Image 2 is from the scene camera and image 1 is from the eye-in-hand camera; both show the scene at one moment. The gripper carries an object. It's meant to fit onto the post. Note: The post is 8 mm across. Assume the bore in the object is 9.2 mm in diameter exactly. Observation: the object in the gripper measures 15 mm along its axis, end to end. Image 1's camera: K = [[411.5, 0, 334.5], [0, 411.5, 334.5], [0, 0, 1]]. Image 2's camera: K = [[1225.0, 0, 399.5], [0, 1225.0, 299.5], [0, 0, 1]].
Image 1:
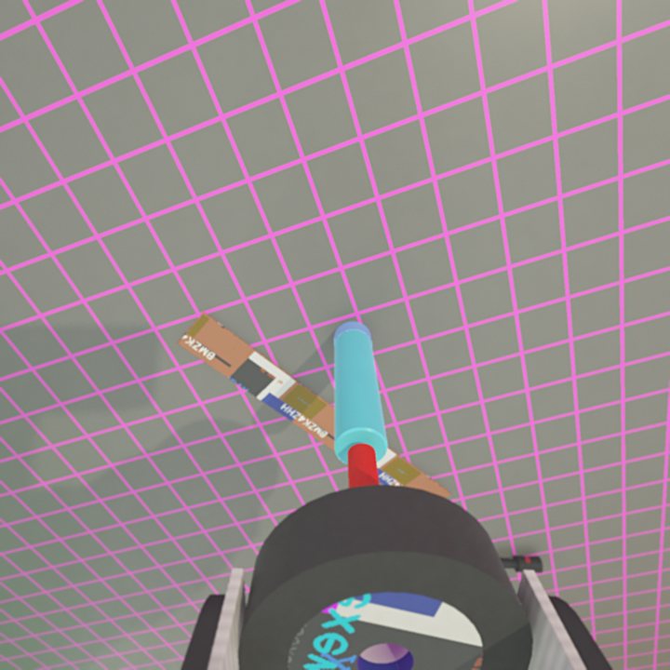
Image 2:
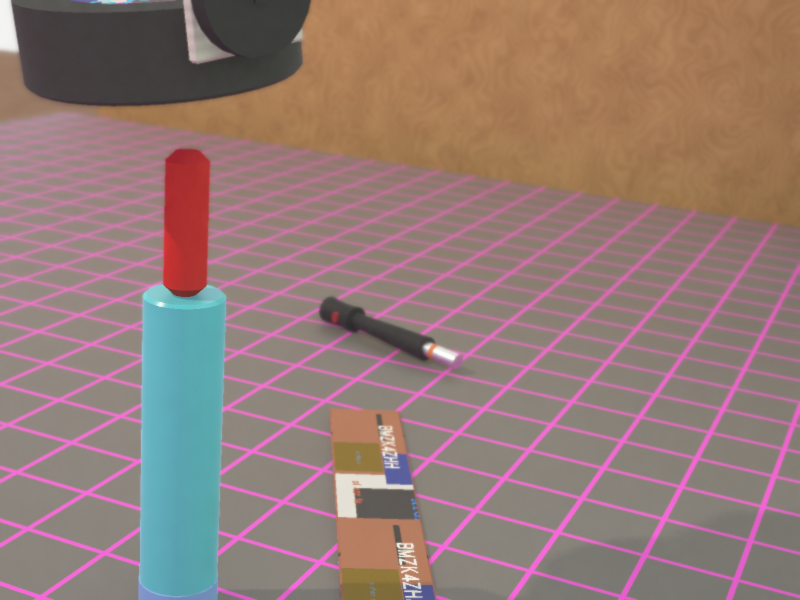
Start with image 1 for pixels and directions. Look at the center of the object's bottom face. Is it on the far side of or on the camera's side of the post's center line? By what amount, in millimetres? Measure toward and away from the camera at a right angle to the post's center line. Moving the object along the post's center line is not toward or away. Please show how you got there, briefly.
Image 1: leading end at [375, 580], post at [367, 533]
Image 2: leading end at [166, 73], post at [187, 150]
Let g be the gap along the axis, d the offset away from image 1's camera, and s the offset to the right in image 1
s ≈ 0.8 mm
In image 1 it looks 8.4 mm out along the axis: 0.81 g + 0.58 d = 8.4
In image 2 it looks -4.0 mm across the axis (right is positive): 0.73 d - 0.69 s = -4.0
Solving: g = 13.8 mm, d = -4.7 mm
Final answer: 4.7 mm to the camera's side

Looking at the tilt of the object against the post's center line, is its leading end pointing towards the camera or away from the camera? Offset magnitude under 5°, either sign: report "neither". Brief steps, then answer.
If it were straight, the object would be seen about 59° from end-on
It's seen about 51° from end-on
Its back end leans 59 - 51 = 8° towards the camera, so its leading end points away from the camera
Final answer: away

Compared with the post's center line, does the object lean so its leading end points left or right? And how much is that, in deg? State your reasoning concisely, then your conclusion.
Leading end at [375, 580]
10 mm back along its center line: [381, 633]
If it were straight, that would be at [380, 638]
The difference has a component of 1.8 px right
At about 5.81 px/mm, that's 1.8 / 5.81 = 0.3 mm
Its back end leans asin(0.3 / 10) = 2° that way, so its leading end points left
Final answer: 2° left
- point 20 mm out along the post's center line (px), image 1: [375, 629]
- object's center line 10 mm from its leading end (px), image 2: [159, 15]
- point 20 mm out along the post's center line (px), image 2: [190, 36]
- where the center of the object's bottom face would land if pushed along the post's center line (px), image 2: [165, 152]
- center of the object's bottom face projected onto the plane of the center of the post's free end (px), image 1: [370, 519]
